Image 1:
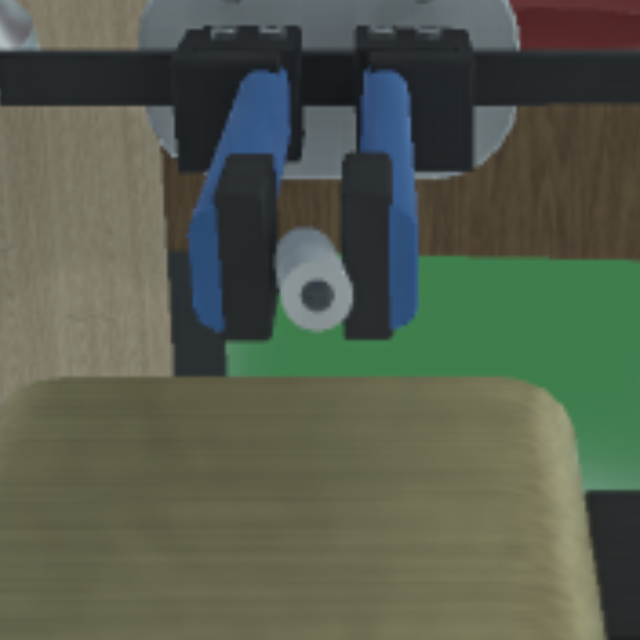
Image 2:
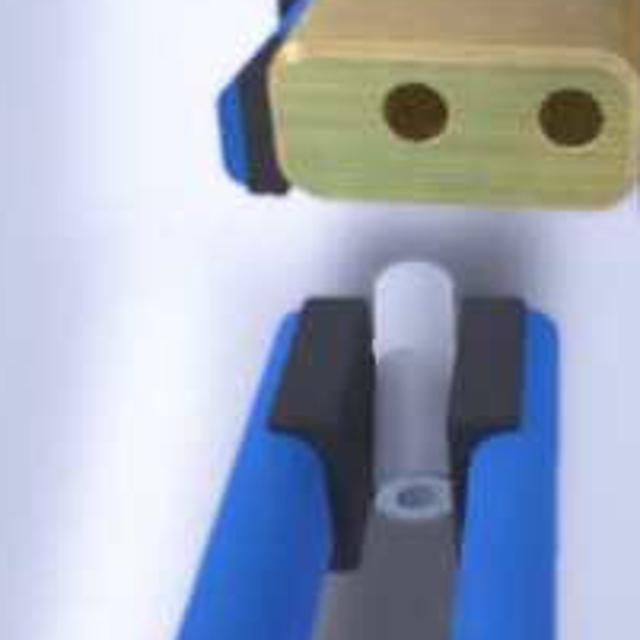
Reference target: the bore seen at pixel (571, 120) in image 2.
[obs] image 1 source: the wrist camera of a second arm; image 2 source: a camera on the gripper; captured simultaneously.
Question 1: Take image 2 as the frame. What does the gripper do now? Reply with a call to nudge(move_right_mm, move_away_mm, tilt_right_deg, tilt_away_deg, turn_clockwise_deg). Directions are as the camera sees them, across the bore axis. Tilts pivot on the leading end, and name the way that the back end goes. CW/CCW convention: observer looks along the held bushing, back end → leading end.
nudge(14.2, -3.6, -12, -12, 0)
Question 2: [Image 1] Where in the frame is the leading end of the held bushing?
[317, 295]
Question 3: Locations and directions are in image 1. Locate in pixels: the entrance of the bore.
[111, 464]
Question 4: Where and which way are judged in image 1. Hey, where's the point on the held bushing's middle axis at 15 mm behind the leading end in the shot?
[309, 271]
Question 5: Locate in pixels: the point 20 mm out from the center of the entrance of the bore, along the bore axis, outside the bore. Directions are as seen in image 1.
[156, 358]
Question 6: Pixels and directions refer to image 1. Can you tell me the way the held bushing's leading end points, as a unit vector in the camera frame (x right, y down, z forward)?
[0.17, 0.22, -0.96]
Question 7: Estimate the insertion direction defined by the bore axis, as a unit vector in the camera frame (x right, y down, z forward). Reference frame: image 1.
[0.00, 0.44, -0.90]
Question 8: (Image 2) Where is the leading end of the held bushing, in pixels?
[413, 286]
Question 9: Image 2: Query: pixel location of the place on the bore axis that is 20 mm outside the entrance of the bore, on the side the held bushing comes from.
[561, 200]
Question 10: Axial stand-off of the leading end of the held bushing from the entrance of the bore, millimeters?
36.7 mm
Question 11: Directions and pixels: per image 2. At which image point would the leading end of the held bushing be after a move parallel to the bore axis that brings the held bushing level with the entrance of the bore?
[460, 122]
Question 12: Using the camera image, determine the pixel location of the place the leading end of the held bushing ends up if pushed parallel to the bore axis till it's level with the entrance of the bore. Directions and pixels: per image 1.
[279, 473]
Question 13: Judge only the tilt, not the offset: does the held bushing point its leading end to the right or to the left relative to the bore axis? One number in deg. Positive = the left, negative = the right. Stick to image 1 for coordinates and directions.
-4
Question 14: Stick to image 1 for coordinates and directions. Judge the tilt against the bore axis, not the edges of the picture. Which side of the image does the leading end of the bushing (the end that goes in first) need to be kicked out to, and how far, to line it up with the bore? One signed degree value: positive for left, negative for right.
4°
